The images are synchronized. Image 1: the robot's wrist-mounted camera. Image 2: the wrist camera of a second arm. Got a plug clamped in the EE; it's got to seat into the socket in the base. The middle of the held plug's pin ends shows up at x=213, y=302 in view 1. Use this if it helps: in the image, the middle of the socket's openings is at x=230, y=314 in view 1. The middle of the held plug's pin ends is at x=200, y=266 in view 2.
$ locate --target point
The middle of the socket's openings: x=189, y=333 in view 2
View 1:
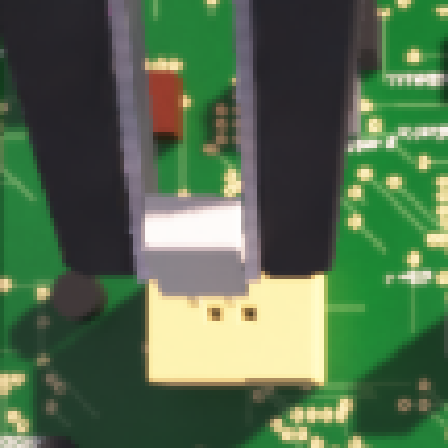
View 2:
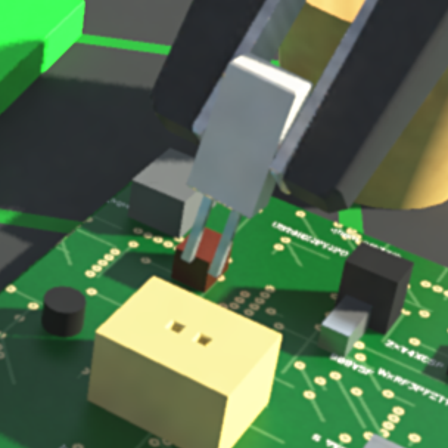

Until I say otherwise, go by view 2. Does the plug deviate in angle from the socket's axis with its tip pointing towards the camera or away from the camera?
Towards
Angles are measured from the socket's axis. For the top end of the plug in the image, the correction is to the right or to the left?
left
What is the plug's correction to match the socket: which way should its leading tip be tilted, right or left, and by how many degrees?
Right, 9 degrees
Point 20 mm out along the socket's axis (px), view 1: x=191, y=289
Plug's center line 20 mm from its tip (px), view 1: x=195, y=239
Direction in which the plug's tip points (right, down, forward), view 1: [0.01, 0.19, 0.98]
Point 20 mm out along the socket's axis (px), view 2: x=213, y=188
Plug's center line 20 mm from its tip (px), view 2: x=257, y=112
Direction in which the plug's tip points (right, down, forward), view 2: [-0.23, 0.88, 0.42]
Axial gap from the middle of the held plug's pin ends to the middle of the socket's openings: 9.5 mm
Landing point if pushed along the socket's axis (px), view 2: x=189, y=332
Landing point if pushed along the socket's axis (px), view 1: x=230, y=313
